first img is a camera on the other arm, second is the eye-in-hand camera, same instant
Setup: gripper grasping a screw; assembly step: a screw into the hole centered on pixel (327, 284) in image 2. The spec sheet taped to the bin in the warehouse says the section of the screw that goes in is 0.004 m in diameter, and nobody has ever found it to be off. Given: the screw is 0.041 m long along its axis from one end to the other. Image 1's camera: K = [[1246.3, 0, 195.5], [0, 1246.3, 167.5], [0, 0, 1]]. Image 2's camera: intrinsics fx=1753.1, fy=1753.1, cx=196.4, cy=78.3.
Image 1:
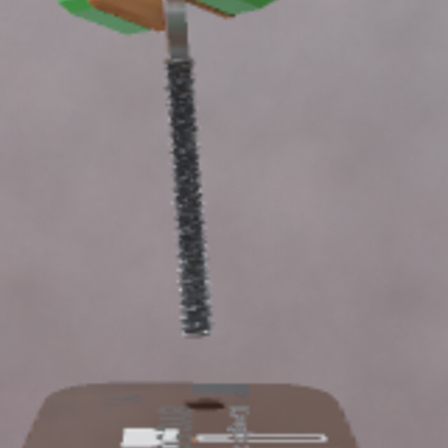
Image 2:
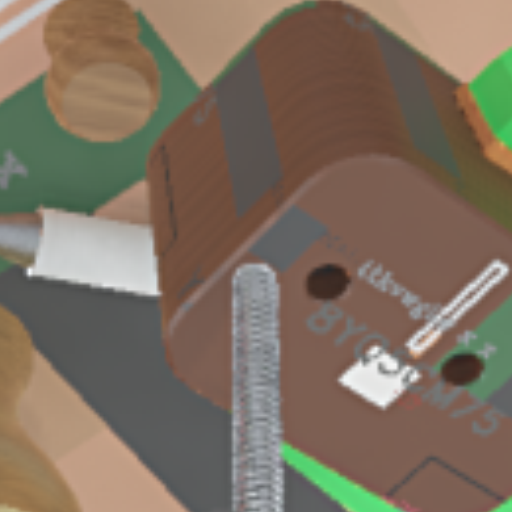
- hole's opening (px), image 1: (205, 404)
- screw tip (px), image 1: (197, 335)
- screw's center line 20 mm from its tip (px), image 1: (185, 159)
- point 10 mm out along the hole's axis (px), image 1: (205, 311)
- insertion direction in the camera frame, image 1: [0.00, 1.00, 0.08]
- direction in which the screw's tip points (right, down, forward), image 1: [0.07, 1.00, 0.01]
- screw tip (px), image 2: (255, 279)
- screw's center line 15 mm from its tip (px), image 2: (256, 392)
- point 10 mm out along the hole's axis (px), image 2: (344, 353)
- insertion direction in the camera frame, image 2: [-0.09, -0.52, 0.85]
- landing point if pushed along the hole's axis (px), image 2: (248, 243)
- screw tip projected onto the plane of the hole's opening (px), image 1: (197, 381)

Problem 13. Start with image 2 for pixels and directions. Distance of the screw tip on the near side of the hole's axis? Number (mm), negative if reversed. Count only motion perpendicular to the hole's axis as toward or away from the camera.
7

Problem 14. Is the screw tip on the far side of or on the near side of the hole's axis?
near side

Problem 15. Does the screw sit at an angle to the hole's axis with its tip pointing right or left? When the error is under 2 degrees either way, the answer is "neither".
right

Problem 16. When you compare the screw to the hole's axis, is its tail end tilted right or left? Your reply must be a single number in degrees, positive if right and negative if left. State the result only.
-6

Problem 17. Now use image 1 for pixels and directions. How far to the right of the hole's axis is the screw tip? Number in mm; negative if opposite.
-1
